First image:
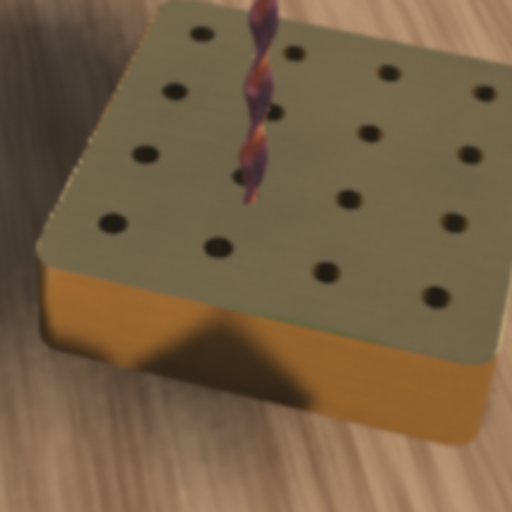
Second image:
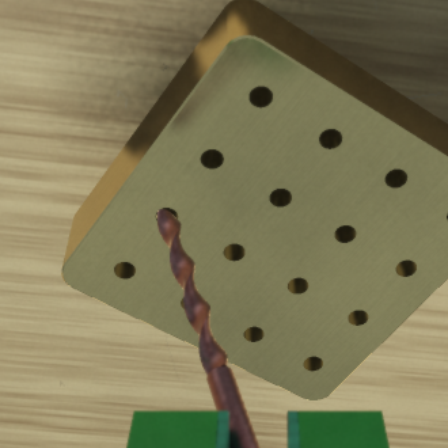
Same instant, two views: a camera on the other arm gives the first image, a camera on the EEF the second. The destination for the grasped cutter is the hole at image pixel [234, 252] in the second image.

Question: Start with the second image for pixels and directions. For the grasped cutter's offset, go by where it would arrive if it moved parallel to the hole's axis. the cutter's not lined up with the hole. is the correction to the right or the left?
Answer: to the right

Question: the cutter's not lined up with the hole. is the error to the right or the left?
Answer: to the left

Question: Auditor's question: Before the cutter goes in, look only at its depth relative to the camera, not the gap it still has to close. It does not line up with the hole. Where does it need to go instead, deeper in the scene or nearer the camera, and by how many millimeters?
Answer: Deeper in the scene, 21.9 mm

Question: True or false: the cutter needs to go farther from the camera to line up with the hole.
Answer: True

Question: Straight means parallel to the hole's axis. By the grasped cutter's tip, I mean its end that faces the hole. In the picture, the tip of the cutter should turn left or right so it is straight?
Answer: right

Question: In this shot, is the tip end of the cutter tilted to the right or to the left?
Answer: It's tilted to the left.

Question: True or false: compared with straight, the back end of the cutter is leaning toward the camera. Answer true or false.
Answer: false

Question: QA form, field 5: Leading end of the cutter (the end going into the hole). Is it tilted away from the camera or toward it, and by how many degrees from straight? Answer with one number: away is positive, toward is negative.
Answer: -5.1°

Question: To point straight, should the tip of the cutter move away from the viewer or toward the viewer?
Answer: away
